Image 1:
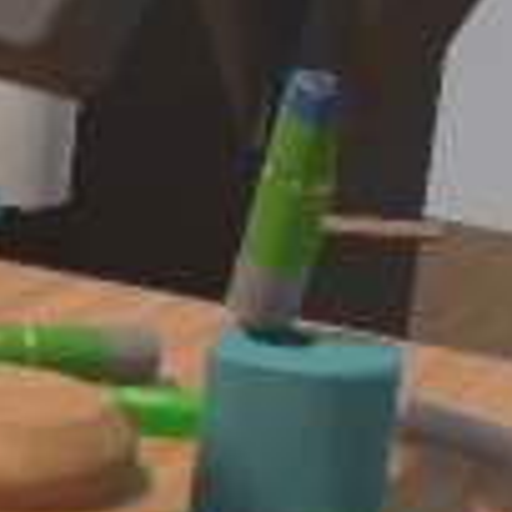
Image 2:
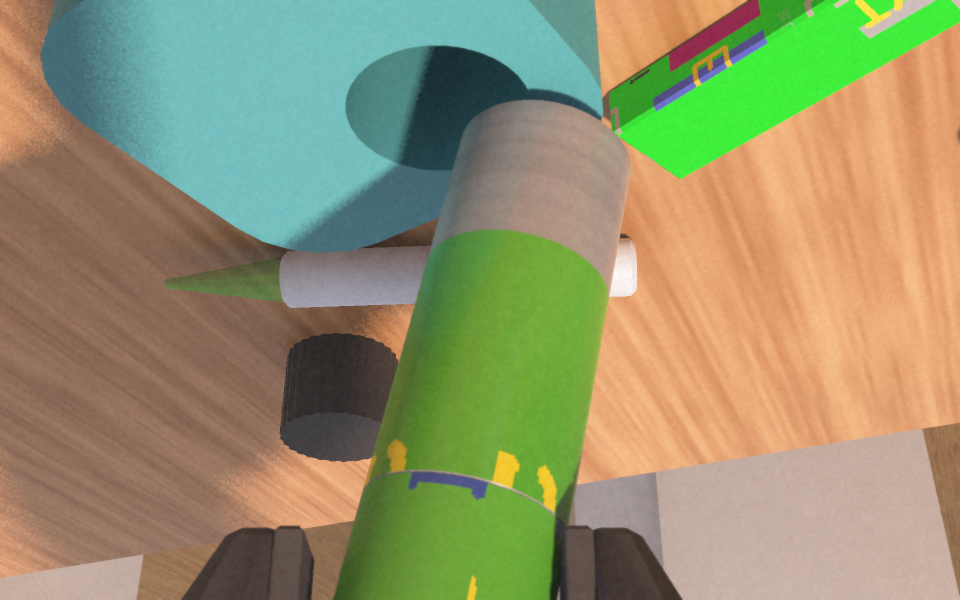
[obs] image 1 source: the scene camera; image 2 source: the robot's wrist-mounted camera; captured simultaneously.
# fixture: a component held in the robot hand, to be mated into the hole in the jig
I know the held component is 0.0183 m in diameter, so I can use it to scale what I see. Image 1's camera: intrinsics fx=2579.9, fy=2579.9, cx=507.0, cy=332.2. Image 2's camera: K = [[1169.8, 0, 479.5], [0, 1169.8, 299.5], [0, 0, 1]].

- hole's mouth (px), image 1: (280, 337)
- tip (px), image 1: (259, 315)
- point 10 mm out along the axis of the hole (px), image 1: (285, 300)
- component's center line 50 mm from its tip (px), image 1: (309, 138)
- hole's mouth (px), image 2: (439, 112)
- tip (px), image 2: (545, 158)
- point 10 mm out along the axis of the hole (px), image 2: (437, 188)
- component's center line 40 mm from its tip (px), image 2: (467, 503)
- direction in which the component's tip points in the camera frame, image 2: [0.20, -0.82, 0.54]
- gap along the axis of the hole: 3 mm
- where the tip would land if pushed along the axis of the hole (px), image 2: (544, 137)
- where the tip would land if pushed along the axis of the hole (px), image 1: (258, 325)
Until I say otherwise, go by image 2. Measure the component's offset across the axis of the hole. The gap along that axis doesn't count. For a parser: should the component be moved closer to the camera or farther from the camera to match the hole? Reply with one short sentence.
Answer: It should be moved closer to the camera.
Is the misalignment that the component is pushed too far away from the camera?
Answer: Yes
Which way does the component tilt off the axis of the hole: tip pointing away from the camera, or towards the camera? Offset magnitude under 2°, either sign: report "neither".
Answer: neither
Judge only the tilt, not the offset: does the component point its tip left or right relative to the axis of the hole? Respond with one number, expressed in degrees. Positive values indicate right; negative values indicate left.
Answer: 12
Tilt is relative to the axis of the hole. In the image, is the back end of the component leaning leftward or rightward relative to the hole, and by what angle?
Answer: Leftward, 12°
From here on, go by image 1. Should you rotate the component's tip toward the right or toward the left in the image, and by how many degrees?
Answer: Toward the right, 8°
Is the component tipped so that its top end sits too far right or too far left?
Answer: right
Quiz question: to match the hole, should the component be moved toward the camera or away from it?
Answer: Toward it
